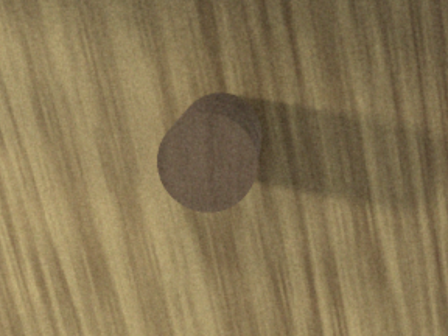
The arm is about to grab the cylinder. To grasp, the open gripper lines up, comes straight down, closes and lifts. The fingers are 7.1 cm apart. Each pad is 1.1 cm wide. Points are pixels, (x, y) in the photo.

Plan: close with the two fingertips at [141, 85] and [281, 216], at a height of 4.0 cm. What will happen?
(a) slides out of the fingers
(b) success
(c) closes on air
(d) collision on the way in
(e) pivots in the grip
b
